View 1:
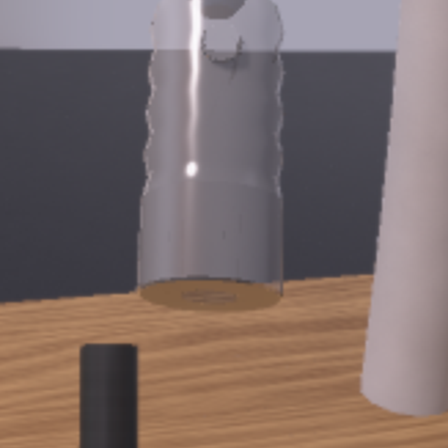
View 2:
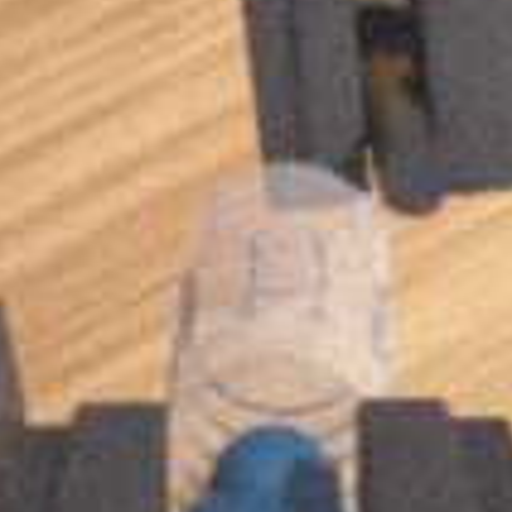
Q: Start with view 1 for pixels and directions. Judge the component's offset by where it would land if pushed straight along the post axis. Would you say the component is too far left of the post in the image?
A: No
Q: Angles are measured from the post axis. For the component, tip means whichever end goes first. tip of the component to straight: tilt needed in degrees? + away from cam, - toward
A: +6°
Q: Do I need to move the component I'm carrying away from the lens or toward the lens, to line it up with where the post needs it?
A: I need to move it toward the lens.
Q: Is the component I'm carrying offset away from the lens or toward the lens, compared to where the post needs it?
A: It's offset away from the lens.
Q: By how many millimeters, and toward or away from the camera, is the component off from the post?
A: 4 mm away from the camera.
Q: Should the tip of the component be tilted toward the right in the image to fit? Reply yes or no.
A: yes
